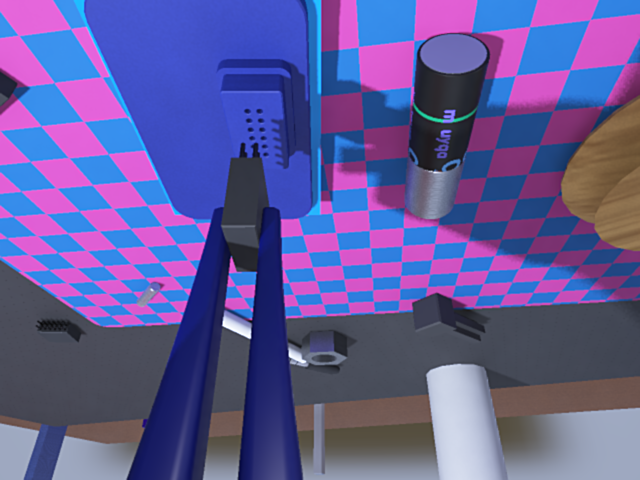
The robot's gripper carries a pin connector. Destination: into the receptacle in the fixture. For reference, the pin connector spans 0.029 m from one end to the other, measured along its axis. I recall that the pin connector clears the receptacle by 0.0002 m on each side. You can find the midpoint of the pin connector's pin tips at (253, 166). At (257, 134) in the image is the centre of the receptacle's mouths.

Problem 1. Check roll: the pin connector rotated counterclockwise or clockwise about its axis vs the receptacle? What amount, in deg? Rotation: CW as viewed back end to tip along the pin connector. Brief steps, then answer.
Across its tip, its midline runs from (245, 166) to (262, 166)
Matched to the receptacle, that would run from (245, 166) to (262, 166)
So it's rolled about 0°
=> 0 degrees
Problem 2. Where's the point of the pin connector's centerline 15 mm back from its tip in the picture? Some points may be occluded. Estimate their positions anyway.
(249, 208)
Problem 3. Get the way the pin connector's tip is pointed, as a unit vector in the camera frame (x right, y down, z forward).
[-0.01, -0.84, 0.55]
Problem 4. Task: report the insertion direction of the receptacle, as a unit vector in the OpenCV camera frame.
[0.00, -0.84, 0.55]
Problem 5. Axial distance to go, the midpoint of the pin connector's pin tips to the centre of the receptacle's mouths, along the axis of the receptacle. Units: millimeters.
13.2 mm
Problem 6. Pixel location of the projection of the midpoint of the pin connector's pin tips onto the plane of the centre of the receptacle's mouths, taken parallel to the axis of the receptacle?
(257, 134)
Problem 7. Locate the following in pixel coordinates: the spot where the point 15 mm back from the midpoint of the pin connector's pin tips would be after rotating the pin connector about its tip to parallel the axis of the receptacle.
(249, 208)
